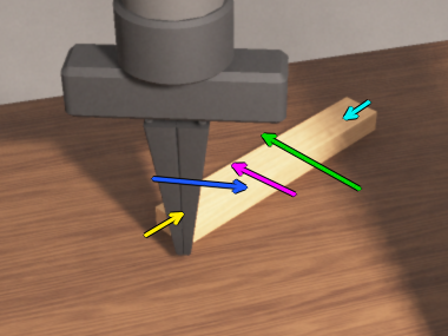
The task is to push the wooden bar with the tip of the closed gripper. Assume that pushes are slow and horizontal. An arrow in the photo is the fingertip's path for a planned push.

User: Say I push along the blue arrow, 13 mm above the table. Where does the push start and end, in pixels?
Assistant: From (153, 178) to (244, 187)

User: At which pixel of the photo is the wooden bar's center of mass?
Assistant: (273, 165)

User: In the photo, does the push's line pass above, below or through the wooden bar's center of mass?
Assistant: Below it

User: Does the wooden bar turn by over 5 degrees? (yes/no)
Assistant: yes
